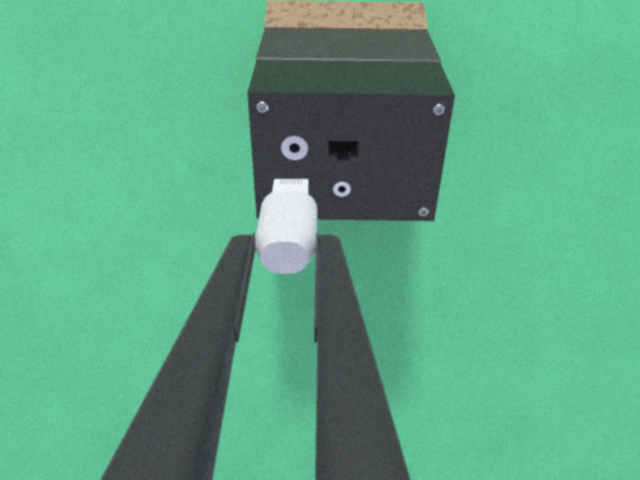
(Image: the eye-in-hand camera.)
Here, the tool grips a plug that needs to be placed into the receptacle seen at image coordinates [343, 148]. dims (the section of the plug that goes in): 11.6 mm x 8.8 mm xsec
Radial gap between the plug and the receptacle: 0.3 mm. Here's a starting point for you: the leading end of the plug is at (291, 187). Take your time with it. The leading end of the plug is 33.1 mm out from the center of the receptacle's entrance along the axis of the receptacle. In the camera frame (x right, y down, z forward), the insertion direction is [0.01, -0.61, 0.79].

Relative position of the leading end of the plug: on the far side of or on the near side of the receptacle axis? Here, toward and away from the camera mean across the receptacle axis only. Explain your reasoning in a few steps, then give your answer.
Tip at (291, 187), receptacle at (343, 148)
Gap along the axis ≈ 33.1 mm
Pushed straight in, it lands at (295, 143)
Its miss has a component of 4.1 px to the near side
Scale that way ≈ 2.25 px/mm
Offset = 4.1 / 2.25 = 1.8 mm
Final answer: near side

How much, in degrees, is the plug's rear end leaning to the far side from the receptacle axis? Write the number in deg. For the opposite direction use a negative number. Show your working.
Tip at (291, 187)
30 mm back along its center line: (286, 233)
If it were straight, that would be at (286, 239)
The difference has a component of 5.6 px to the near side
At about 2.6 px/mm, that's 5.6 / 2.6 = 2.2 mm
Its rear end leans asin(2.2 / 30) = 4° that way, so its tip points to the far side
Final answer: -4

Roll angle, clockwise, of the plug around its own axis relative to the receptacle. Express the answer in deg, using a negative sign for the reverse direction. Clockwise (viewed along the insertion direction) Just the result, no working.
-1
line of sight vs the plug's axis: 28 deg
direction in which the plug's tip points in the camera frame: [0.01, -0.55, 0.84]
